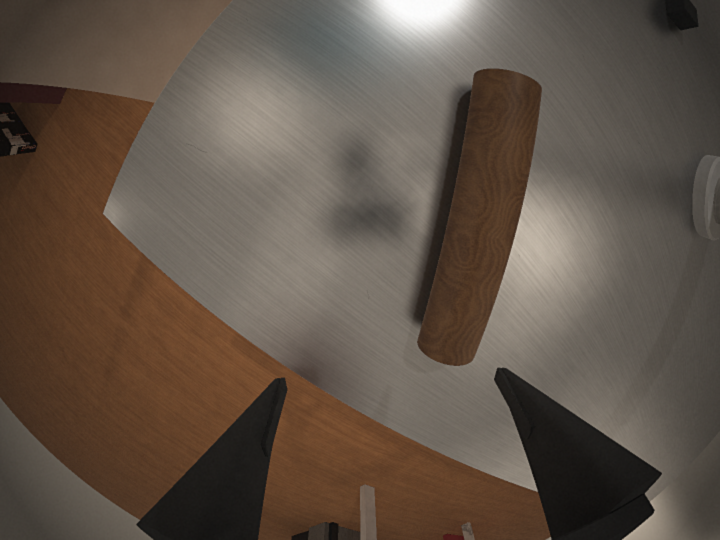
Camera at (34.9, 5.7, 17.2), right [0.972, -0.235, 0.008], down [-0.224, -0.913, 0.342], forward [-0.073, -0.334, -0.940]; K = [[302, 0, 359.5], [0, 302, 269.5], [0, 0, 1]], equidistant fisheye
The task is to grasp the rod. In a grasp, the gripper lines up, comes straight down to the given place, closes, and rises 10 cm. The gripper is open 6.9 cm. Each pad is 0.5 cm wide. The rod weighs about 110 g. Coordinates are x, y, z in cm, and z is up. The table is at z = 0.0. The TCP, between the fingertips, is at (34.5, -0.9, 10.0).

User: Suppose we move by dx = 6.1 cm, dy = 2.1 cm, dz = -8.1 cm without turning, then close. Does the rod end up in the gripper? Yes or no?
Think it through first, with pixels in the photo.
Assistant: Open fingertips: (416, 223) and (530, 225)
Their height above the table: 1.9 cm
Way in: clear.
The fingers overlap it by 1.9 cm from their tips.
Width at the pads: 3.9 cm
Once gripped, the pads press on it about 10° from head-on.
Weight: about 110 g
Center of mass: (482, 222), 0.2 cm horizontally from the middle of where it's gripped
The pads can hold that.
Answer: Yes
